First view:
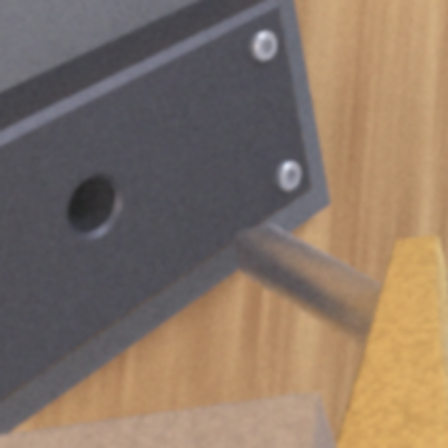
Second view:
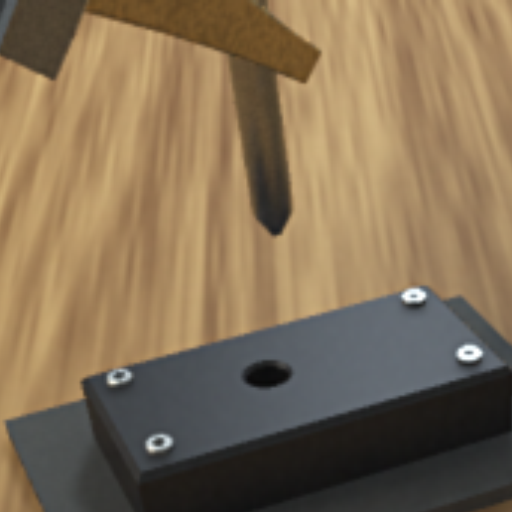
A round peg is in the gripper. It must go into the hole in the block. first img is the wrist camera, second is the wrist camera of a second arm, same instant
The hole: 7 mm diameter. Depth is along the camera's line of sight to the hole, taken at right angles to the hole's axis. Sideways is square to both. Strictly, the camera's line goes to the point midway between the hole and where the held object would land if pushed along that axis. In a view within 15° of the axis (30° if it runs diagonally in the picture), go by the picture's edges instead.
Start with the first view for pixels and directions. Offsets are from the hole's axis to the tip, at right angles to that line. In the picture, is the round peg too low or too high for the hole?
It's too high in the picture.

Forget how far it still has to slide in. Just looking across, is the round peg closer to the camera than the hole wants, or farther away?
farther away

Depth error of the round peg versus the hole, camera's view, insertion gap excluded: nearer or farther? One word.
farther

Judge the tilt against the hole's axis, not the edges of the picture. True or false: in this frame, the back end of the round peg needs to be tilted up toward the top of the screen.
True
